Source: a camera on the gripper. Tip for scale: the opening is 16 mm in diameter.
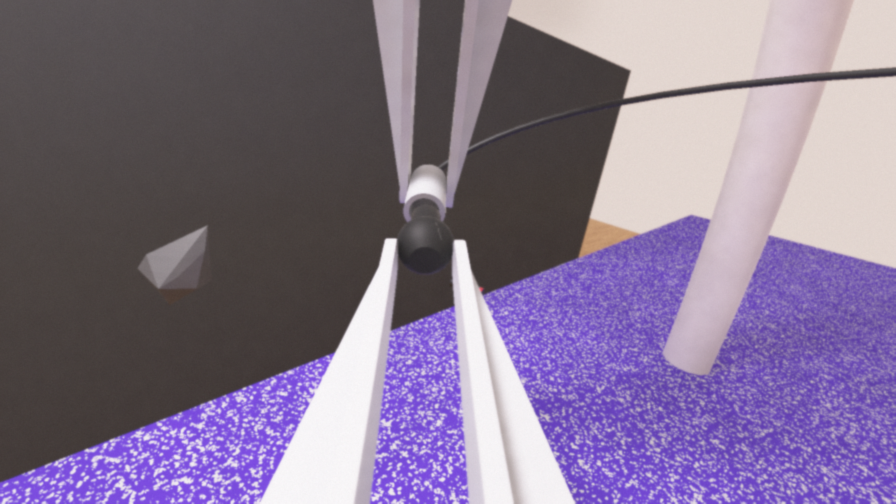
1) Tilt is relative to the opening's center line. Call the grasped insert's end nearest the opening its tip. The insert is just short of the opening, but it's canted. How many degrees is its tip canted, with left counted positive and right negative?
+3°

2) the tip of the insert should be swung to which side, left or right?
right

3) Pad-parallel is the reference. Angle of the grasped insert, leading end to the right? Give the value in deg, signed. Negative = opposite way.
0

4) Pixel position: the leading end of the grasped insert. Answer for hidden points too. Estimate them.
(426, 217)

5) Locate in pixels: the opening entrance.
(424, 212)

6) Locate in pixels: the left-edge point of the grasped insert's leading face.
(412, 215)

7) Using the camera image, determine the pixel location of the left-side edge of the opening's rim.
(409, 210)

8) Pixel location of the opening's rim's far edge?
(422, 225)

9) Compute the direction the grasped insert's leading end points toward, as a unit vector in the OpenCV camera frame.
[-0.04, -0.53, 0.85]

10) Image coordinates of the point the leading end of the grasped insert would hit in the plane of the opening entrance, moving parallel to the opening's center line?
(426, 212)

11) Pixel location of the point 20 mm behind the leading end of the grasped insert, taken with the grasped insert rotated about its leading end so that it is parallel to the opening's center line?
(423, 237)
